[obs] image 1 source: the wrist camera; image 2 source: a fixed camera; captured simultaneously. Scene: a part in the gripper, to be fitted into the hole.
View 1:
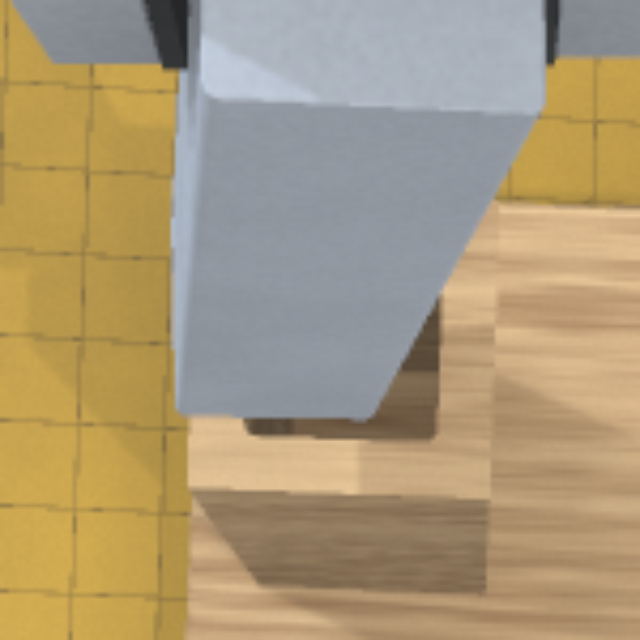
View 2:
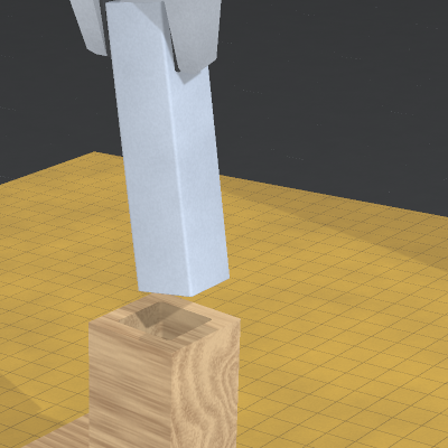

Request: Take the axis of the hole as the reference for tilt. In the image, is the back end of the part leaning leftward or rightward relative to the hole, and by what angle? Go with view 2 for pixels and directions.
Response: Leftward, 7°
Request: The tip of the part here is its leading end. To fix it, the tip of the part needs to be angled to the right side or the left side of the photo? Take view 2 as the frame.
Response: It needs to be angled to the left side.
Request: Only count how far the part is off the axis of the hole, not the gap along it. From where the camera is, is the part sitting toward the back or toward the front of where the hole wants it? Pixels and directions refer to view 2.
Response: front
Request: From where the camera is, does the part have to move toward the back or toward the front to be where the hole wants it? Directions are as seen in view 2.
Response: back
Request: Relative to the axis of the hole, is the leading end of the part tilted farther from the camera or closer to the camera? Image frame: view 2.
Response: closer
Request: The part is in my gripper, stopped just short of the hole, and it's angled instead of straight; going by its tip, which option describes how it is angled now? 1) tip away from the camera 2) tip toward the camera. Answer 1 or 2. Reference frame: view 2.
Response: 2
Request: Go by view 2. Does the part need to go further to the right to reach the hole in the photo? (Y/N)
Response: N
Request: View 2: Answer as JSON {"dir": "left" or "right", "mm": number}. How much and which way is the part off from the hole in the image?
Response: {"dir": "right", "mm": 5.7}
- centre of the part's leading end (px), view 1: (273, 318)
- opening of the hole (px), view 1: (343, 343)
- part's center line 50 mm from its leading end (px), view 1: (317, 149)
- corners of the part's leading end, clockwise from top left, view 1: (171, 216), (370, 223), (374, 419), (175, 416)
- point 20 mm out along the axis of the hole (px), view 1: (330, 288)
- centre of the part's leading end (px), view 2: (184, 284)
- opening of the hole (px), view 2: (164, 320)
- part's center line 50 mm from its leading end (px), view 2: (166, 121)
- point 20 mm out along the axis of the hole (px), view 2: (165, 259)
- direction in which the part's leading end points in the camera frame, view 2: [0.11, 0.96, 0.25]
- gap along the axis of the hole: 13.2 mm
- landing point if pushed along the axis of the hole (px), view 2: (183, 324)
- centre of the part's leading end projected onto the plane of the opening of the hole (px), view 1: (286, 353)
